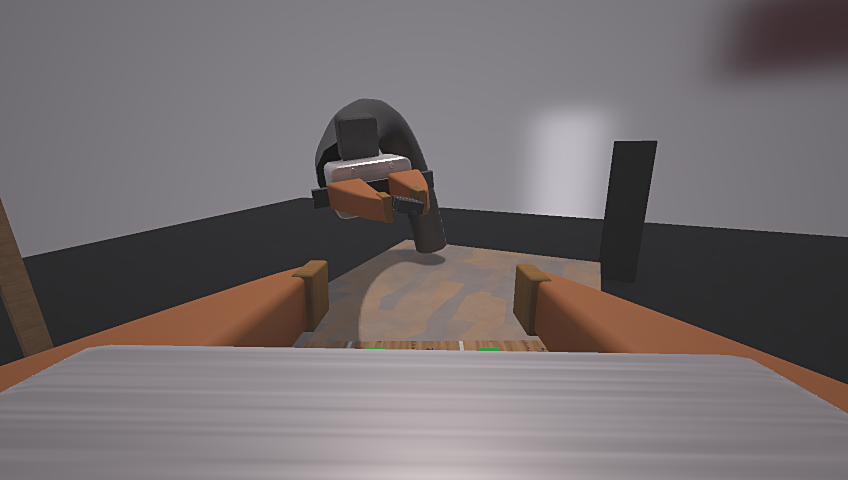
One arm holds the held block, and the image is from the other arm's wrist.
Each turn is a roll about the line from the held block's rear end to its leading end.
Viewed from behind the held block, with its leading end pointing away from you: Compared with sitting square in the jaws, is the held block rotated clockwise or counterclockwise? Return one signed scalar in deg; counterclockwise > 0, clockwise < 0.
19
